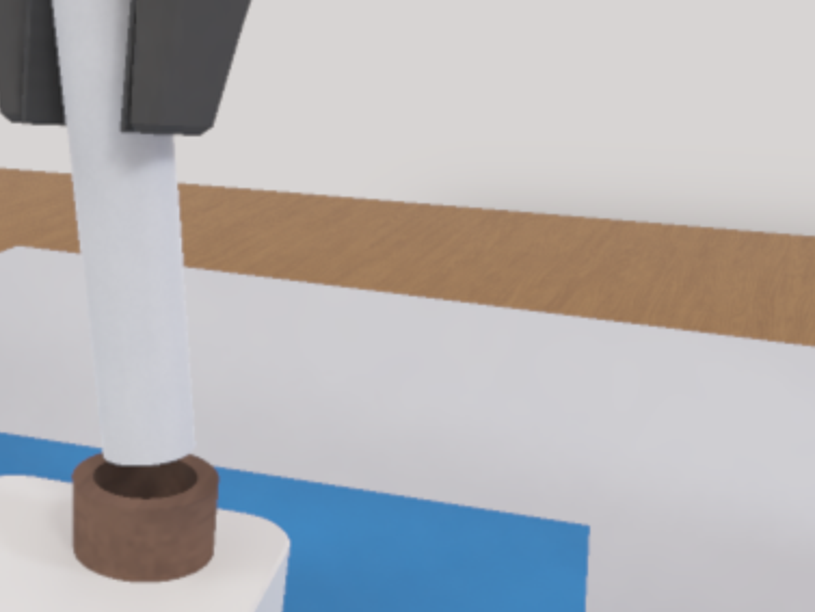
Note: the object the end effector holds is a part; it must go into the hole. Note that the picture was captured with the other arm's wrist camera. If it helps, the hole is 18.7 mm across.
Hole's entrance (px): (145, 476)
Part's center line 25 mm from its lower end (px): (135, 305)
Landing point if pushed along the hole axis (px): (148, 474)
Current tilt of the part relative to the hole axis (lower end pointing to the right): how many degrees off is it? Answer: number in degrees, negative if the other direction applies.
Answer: 6
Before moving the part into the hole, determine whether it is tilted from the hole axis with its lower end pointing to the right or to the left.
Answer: Right
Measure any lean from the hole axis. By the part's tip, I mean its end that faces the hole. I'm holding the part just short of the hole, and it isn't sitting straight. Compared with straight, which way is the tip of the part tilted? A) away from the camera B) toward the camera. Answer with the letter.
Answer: B
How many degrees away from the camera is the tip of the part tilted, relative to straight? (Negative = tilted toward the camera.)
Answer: -4°
